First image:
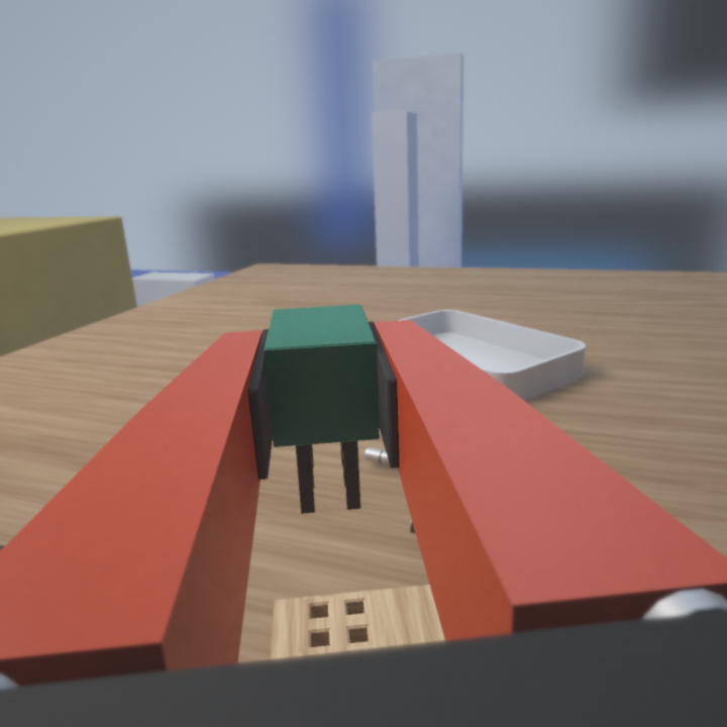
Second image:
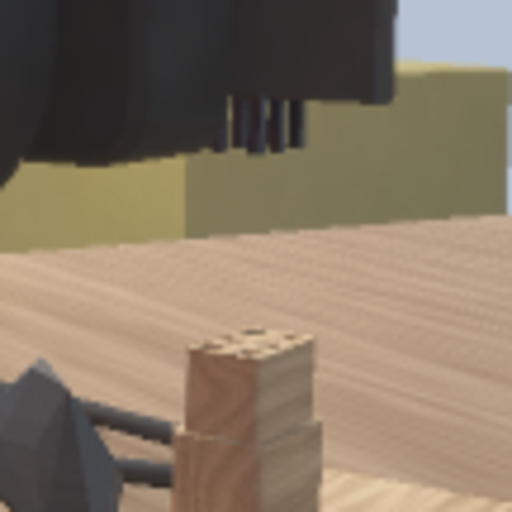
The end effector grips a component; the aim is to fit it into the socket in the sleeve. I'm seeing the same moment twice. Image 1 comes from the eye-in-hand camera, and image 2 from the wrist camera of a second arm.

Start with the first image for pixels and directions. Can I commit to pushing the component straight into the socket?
Yes. It's lined up and straight, so guide it straight in.
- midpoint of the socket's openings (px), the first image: [339, 635]
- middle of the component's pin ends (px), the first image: [329, 483]
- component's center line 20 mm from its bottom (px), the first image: [322, 385]
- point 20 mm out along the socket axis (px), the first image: [333, 555]
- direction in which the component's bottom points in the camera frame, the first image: [0.04, 0.94, 0.33]
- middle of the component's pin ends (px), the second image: [257, 150]
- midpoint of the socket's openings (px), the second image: [251, 341]
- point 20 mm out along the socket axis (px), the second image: [254, 235]
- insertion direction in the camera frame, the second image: [-0.02, 1.00, 0.08]
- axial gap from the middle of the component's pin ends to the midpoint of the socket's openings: 36.0 mm
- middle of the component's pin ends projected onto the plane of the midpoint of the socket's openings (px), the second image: [252, 342]
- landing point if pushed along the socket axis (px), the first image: [339, 635]
